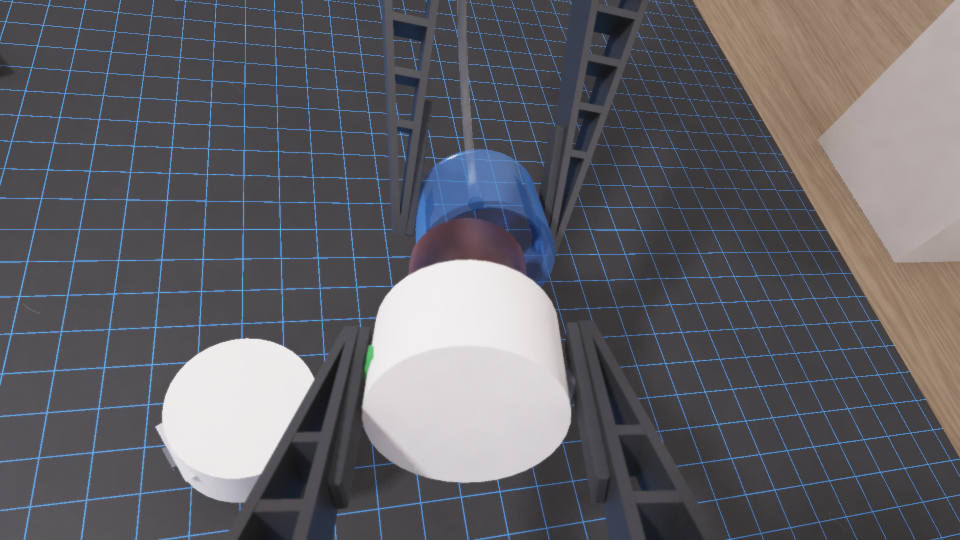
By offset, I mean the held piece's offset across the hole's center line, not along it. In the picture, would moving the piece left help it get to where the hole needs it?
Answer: No
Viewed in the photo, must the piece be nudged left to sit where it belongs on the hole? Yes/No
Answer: No
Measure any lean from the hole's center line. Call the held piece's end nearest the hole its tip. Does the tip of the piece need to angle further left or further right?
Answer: Further left
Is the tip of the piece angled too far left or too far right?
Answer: Too far right
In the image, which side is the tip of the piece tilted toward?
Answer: Right
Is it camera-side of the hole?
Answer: Yes.
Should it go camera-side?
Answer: No.
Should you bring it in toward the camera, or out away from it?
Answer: Out away from it
